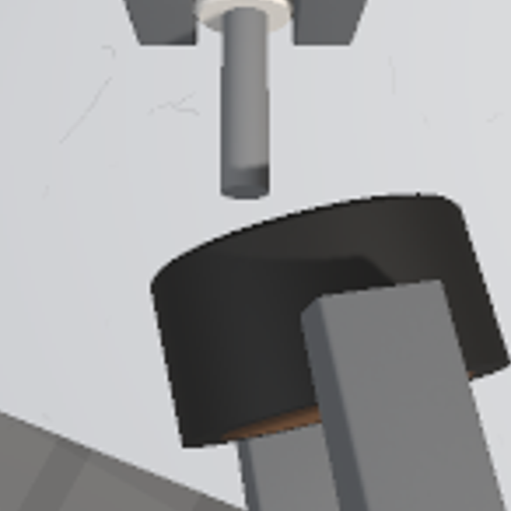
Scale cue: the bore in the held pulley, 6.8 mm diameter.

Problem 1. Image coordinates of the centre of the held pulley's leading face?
[304, 246]

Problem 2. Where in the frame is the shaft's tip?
[244, 192]

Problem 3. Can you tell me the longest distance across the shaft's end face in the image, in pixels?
49

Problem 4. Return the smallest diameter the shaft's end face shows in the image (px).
14

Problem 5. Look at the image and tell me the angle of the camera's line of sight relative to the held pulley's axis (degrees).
79

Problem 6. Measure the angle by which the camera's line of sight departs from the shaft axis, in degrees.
74

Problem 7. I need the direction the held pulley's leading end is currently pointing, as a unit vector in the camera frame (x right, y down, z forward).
[-0.22, -0.89, 0.40]

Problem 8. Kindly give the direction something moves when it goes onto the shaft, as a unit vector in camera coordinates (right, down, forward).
[0.01, -0.90, 0.43]

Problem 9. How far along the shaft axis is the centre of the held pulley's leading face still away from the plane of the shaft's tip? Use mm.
7 mm

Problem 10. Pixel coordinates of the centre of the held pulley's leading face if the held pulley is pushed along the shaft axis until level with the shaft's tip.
[303, 195]

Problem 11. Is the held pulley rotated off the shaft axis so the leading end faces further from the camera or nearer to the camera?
nearer

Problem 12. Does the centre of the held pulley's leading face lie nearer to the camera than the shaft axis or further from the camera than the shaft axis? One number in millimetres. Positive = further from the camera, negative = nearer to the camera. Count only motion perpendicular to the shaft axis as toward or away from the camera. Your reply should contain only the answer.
2

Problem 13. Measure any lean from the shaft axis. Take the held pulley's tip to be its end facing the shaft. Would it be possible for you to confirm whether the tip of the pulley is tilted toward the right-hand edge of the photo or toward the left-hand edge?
It is tilted toward the left-hand edge.

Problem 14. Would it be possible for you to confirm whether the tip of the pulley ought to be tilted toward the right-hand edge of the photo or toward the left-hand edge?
It ought to be tilted toward the right-hand edge.

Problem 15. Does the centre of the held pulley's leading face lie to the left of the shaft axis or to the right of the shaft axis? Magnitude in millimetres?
8 mm right

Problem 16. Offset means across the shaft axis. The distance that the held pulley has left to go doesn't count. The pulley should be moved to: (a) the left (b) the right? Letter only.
a
